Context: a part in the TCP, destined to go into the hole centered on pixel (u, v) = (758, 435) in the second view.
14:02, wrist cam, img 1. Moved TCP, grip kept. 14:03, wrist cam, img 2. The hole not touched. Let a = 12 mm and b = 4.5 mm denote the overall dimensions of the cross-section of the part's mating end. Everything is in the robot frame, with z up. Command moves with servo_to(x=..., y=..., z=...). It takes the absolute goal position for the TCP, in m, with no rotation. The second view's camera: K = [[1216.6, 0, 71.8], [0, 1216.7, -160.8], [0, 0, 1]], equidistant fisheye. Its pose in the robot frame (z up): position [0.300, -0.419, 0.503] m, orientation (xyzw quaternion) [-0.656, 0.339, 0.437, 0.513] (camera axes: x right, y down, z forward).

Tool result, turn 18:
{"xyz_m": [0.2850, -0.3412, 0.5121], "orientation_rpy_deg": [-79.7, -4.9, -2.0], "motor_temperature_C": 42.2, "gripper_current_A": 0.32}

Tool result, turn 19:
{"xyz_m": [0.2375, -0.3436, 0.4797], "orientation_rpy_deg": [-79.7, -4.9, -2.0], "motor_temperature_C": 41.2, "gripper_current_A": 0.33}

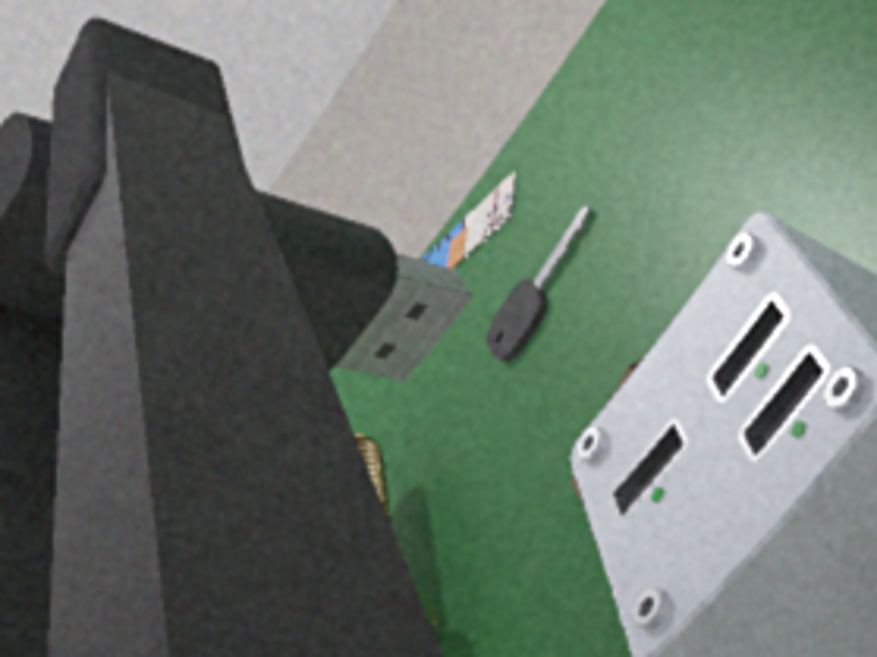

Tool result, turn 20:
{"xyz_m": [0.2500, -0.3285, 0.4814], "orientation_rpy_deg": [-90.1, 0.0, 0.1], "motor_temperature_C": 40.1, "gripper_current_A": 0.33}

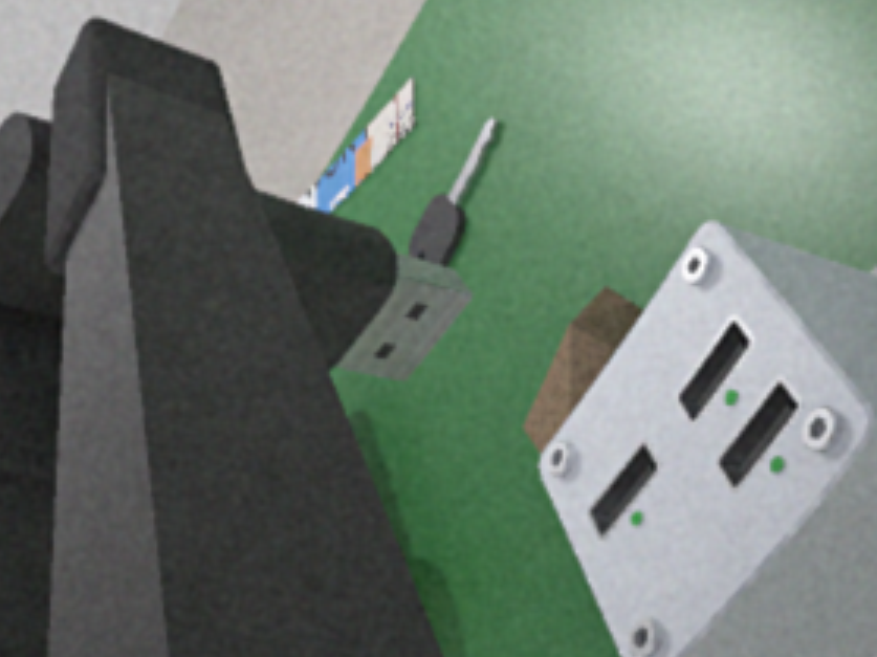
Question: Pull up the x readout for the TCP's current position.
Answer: 0.2500
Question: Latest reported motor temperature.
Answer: 40.1 C
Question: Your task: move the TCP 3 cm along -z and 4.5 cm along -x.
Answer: servo_to(x=0.2050, y=-0.3285, z=0.4514)
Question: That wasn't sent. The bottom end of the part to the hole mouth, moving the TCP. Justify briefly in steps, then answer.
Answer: Now at [0.2500, -0.3285, 0.4814]
Move by [0.0001, -0.0057, -0.0447]
x: 0.2500 + 0.0001 = 0.2501
y: -0.3285 - 0.0057 = -0.3342
z: 0.4814 - 0.0447 = 0.4367
Final answer: servo_to(x=0.2501, y=-0.3342, z=0.4367)
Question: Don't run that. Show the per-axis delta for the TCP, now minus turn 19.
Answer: [0.0125, 0.0151, 0.0017]
